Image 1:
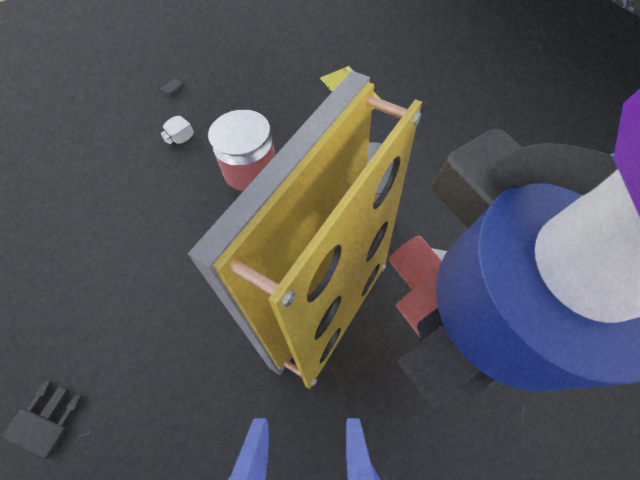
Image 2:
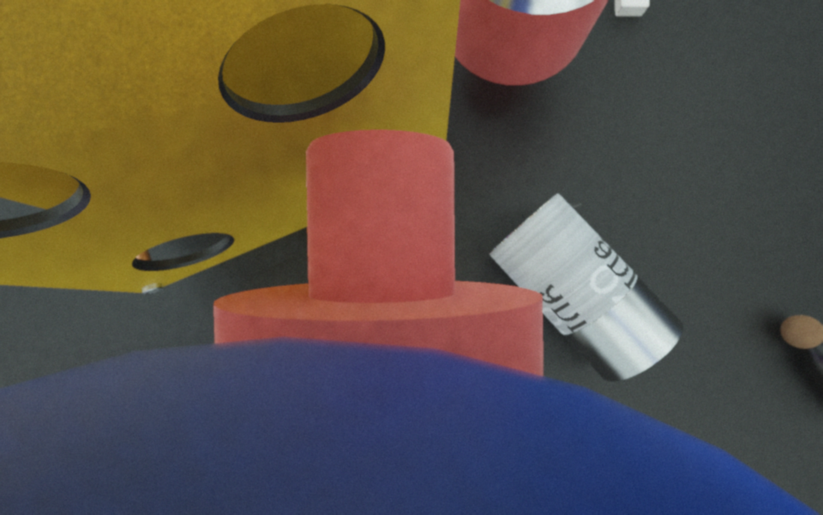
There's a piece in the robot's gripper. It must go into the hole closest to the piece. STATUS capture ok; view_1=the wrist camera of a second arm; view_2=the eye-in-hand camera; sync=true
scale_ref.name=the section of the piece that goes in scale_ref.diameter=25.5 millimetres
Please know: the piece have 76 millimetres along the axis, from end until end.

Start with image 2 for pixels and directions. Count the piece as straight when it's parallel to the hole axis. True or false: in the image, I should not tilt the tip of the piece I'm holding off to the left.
False

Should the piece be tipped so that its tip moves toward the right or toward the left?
Its tip should move toward the left.

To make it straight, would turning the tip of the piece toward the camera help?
No

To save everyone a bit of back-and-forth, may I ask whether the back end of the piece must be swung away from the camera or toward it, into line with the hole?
Toward
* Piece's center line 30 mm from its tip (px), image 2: (382, 319)
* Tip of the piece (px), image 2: (380, 148)
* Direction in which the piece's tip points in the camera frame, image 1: [-0.57, -0.76, 0.30]
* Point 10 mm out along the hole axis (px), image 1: (391, 248)
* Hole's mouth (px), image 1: (377, 241)

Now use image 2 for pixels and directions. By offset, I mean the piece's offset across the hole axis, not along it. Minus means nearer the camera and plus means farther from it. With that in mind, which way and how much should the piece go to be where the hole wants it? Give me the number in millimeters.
-3.6 mm
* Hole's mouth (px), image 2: (306, 73)
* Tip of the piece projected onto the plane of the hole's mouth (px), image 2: (347, 70)
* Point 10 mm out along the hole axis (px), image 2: (327, 124)
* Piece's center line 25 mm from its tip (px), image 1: (429, 278)
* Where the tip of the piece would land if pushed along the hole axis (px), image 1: (381, 236)
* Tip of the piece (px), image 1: (404, 247)
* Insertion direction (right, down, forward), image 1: [-0.84, -0.44, 0.30]
